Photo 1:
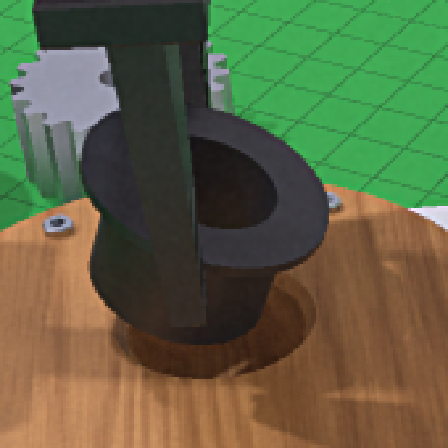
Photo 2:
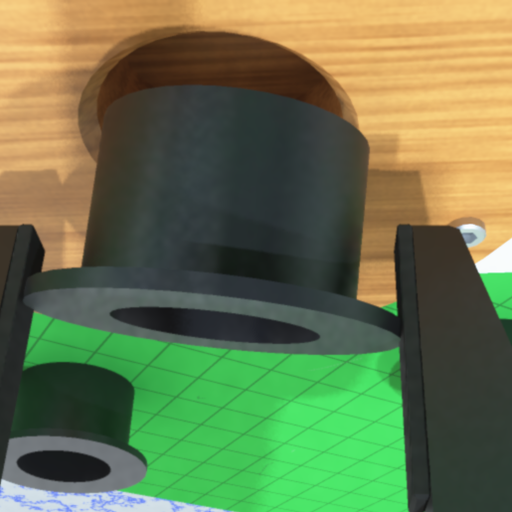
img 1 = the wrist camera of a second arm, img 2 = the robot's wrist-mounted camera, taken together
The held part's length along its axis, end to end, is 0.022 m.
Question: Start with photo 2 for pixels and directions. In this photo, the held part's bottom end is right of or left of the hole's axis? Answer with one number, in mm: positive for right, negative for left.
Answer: 2.2
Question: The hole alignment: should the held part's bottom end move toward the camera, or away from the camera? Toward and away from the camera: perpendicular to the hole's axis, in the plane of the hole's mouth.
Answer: away
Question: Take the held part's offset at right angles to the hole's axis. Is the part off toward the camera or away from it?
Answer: toward
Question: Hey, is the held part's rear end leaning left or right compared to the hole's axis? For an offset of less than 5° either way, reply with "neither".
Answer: neither
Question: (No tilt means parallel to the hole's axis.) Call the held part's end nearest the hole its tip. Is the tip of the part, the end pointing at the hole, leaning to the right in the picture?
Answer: Yes
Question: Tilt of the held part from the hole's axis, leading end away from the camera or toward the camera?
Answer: toward
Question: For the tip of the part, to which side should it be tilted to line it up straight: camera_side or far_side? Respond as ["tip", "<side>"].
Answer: ["tip", "far_side"]
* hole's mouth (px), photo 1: (215, 317)
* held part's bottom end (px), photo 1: (177, 282)
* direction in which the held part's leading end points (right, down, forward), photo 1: [-0.33, 0.63, 0.70]
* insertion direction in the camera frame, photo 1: [0.02, 0.72, 0.69]
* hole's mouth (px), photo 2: (220, 136)
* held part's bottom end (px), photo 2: (238, 140)
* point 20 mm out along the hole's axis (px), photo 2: (210, 270)
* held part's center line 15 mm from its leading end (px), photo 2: (223, 264)
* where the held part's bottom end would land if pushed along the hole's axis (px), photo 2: (240, 104)
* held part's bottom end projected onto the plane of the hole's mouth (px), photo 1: (181, 309)
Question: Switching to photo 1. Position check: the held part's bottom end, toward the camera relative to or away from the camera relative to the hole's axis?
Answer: away
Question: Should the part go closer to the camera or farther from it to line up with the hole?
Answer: Closer
